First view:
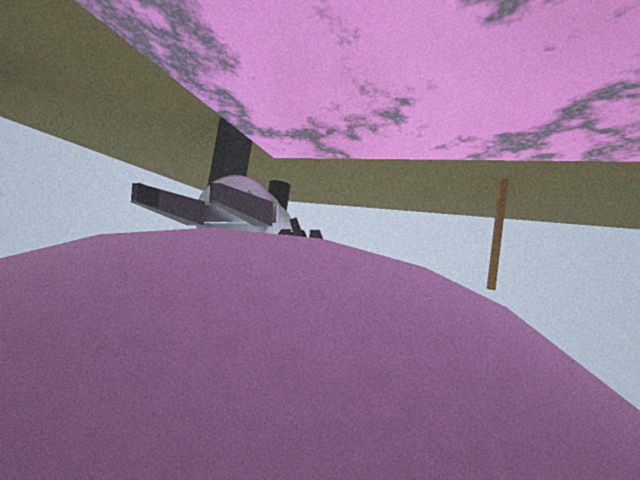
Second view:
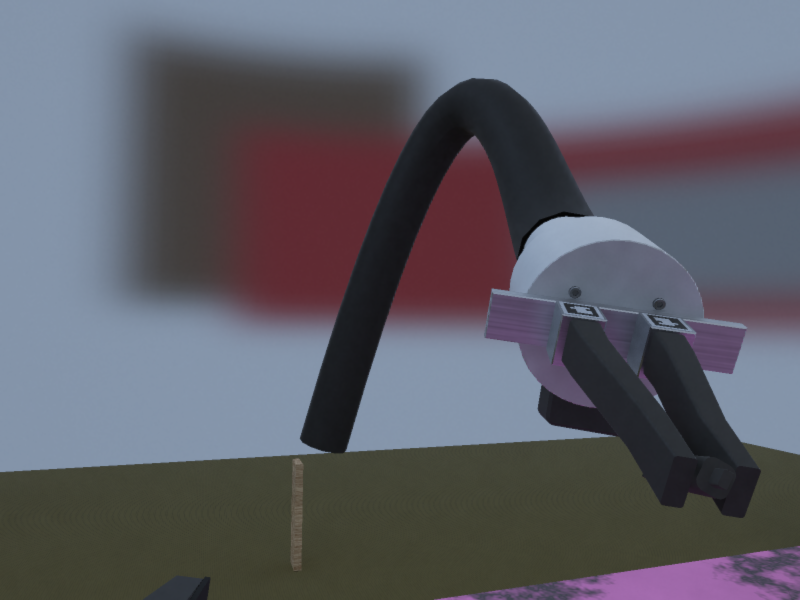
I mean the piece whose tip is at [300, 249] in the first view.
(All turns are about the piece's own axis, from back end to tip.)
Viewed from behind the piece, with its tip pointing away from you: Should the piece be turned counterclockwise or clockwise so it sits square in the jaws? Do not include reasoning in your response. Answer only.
clockwise
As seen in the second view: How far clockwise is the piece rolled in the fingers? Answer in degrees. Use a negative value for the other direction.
22
